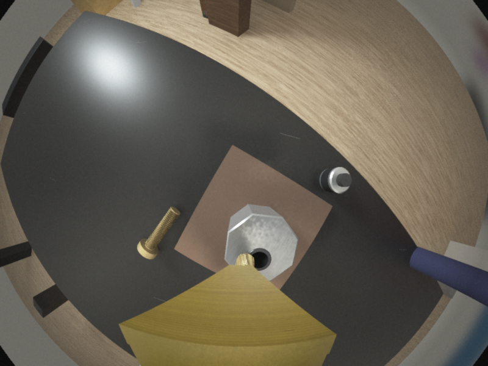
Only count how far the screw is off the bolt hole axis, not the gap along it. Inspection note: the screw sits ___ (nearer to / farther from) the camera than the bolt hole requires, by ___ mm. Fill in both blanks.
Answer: Nearer to, 2.6 mm
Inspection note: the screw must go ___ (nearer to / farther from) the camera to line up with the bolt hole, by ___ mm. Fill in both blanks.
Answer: Farther from, 2.6 mm
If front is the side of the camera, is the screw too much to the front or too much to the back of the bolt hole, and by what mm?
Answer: Too much to the front, 2.6 mm.
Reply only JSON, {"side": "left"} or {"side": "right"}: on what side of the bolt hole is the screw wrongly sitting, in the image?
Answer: {"side": "left"}
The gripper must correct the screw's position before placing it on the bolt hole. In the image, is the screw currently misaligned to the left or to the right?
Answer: To the left
